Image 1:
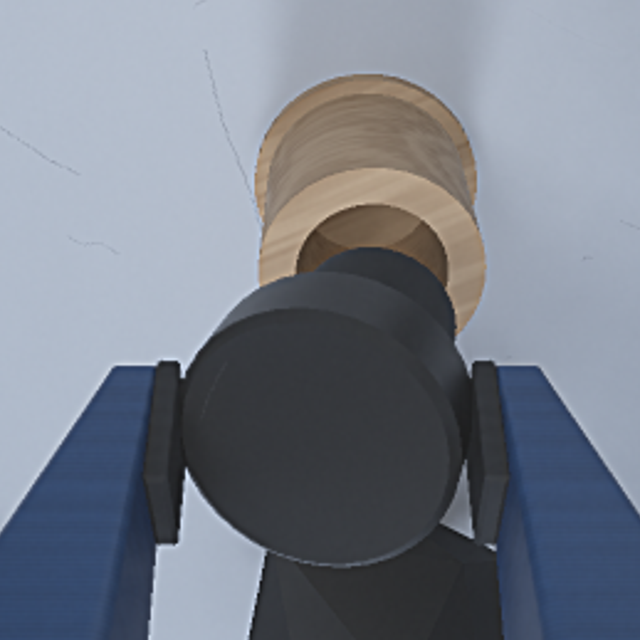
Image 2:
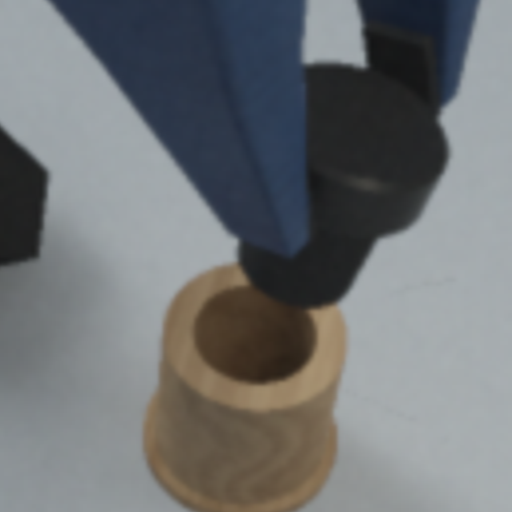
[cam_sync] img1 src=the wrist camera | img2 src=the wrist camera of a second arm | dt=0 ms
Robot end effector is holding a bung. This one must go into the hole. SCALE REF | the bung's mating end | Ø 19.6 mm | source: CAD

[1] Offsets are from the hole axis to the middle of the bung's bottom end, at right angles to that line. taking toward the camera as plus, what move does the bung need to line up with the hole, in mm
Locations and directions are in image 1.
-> -4.8 mm
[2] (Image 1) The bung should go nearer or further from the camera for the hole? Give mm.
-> Further, 4.8 mm.
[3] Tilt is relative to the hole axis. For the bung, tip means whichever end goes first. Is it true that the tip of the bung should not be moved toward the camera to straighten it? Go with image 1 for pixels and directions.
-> No
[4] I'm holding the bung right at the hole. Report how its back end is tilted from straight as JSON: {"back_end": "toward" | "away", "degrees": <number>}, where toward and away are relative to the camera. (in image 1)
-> {"back_end": "toward", "degrees": 6}
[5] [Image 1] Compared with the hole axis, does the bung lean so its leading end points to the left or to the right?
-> Right
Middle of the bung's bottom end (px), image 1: (376, 322)
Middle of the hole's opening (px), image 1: (372, 274)
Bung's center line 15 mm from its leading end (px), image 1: (345, 382)
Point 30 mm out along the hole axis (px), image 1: (381, 401)
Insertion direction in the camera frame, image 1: [0.00, -0.49, 0.87]
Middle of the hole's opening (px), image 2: (255, 333)
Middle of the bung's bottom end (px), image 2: (294, 265)
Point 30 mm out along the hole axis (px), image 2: (273, 211)
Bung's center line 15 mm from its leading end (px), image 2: (327, 191)
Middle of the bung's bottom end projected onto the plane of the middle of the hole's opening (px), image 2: (280, 348)
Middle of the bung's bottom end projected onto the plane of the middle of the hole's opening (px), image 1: (370, 241)
